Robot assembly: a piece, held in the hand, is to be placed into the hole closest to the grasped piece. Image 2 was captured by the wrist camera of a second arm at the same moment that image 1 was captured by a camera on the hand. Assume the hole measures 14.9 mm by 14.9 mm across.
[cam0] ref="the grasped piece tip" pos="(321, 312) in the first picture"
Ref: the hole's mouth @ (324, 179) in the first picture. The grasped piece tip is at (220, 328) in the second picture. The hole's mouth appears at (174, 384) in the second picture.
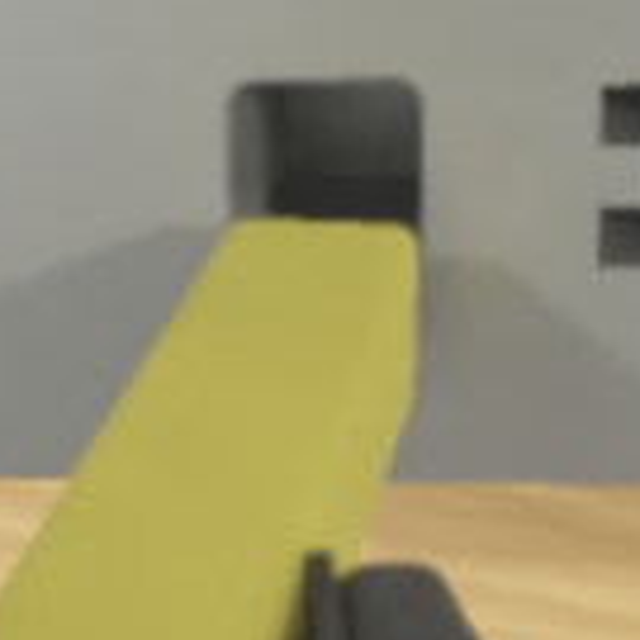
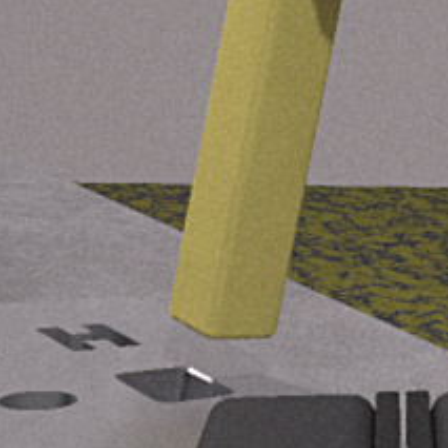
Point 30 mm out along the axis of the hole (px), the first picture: (280, 263)
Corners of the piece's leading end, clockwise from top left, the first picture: (240, 229), (405, 235), (400, 394), (239, 386)
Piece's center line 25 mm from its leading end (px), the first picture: (273, 414)
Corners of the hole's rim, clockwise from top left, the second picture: (112, 375), (186, 366), (236, 393), (161, 403)
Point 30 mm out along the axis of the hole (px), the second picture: (198, 210)
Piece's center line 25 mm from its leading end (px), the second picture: (248, 187)
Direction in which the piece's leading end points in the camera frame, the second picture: [-0.20, 0.98, 0.06]
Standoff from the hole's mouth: 9 mm
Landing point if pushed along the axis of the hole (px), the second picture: (213, 378)
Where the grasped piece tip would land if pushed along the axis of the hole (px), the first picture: (332, 285)
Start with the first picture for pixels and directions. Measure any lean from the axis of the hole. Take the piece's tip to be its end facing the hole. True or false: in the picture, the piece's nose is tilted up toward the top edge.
True
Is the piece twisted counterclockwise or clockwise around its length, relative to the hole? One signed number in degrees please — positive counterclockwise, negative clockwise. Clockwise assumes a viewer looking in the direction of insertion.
-2
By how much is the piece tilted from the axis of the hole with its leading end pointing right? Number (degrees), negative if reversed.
2
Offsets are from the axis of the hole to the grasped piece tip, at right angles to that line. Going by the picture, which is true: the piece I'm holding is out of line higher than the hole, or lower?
lower
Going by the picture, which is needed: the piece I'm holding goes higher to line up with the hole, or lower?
higher
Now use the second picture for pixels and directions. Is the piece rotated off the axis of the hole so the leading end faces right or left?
Left
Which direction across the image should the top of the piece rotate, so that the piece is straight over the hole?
Left
